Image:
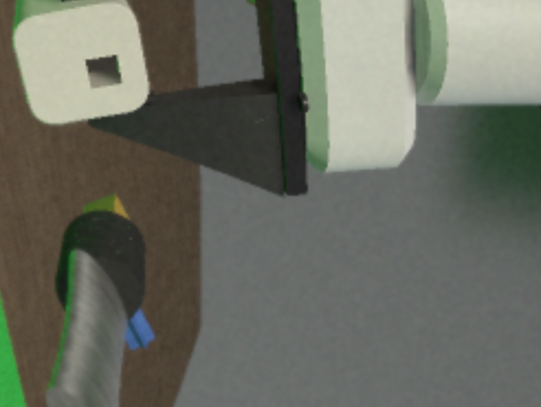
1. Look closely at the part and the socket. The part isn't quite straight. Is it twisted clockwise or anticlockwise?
anticlockwise
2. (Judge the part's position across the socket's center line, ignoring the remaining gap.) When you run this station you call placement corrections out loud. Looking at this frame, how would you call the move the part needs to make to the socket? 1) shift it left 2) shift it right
2
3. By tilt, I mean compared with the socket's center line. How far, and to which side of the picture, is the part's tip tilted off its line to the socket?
7° to the right
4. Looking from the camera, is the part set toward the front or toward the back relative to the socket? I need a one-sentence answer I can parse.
It is set toward the back.
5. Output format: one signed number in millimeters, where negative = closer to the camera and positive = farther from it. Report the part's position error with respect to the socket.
14
